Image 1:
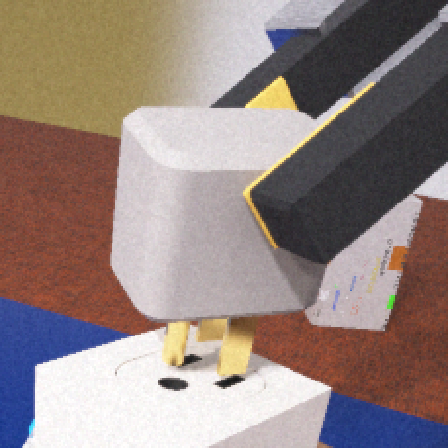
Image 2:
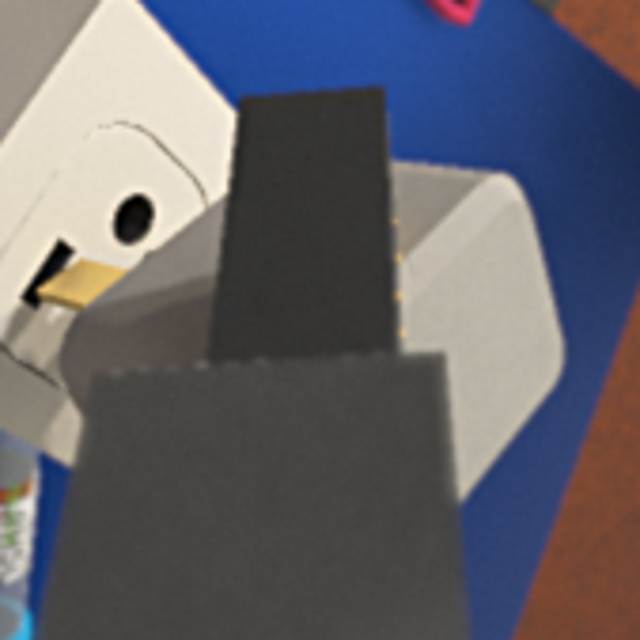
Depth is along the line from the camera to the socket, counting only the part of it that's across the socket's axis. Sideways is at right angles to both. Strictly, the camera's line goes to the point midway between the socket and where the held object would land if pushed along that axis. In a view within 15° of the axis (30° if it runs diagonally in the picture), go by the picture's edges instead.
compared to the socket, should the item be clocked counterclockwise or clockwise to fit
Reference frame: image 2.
counterclockwise
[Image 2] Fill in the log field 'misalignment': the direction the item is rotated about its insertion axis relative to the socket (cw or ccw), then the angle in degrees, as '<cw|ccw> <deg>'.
cw 26
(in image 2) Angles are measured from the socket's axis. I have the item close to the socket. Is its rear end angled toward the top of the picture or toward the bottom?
Top
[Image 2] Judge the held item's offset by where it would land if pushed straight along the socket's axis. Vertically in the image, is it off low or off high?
Low
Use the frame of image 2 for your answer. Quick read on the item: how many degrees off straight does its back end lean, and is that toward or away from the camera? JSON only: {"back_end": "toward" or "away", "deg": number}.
{"back_end": "toward", "deg": 6}
